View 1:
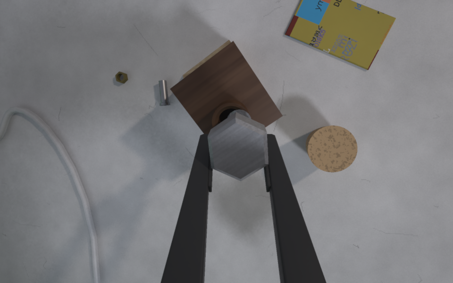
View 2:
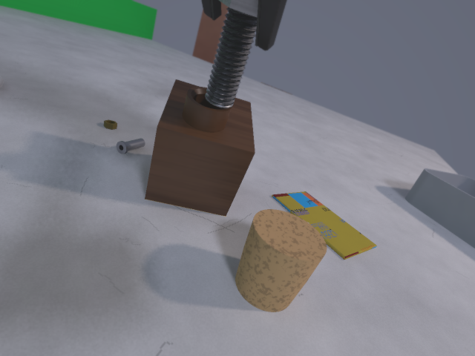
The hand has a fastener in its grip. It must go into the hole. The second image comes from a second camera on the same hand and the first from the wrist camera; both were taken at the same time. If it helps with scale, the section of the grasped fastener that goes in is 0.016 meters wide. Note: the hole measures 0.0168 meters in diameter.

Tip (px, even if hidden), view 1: (239,121)
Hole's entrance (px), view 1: (231,122)
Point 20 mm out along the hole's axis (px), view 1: (230,129)
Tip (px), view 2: (219,100)
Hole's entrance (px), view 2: (210,98)
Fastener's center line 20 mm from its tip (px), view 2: (229,64)
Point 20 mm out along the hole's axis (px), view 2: (220,62)
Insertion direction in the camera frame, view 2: [-0.32, 0.72, 0.62]
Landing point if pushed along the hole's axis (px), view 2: (218,103)
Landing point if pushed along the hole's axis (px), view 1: (239,120)
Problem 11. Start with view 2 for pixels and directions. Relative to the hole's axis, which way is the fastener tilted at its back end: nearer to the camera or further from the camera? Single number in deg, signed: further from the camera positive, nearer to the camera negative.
1
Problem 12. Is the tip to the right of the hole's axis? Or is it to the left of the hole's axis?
Right
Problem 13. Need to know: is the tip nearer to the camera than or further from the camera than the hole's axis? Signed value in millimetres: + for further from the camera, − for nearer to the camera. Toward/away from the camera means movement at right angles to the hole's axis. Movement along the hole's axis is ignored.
-2.1
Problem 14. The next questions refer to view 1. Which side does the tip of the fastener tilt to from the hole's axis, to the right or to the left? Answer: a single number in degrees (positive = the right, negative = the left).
2
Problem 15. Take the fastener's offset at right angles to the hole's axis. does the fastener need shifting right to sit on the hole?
no
